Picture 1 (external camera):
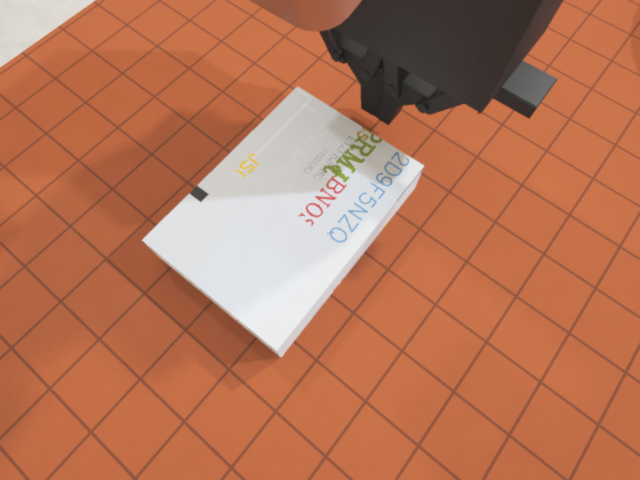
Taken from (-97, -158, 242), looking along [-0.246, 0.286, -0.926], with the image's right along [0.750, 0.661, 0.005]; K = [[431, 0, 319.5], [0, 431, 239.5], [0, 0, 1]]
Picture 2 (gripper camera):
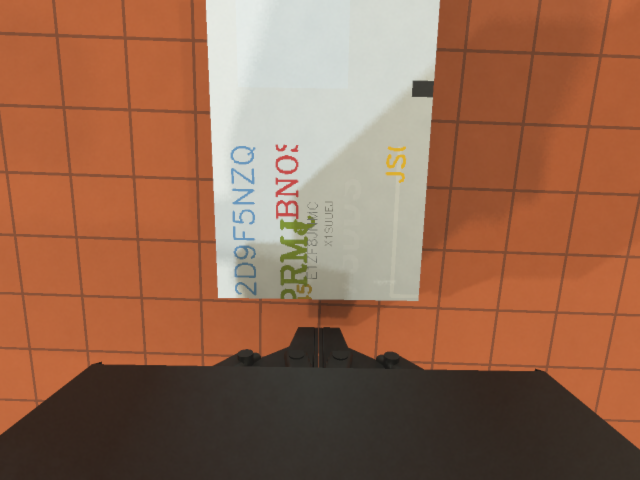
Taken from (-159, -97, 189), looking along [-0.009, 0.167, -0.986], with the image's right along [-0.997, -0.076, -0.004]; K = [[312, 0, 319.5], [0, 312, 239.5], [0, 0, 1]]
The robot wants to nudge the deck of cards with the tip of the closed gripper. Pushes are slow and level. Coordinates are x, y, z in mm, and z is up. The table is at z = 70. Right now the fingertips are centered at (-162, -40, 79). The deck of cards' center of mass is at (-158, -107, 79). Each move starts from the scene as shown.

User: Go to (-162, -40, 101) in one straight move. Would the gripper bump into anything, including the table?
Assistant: No.

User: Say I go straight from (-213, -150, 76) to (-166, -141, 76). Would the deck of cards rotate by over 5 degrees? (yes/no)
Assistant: yes

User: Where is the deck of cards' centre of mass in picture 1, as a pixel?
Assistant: (289, 212)
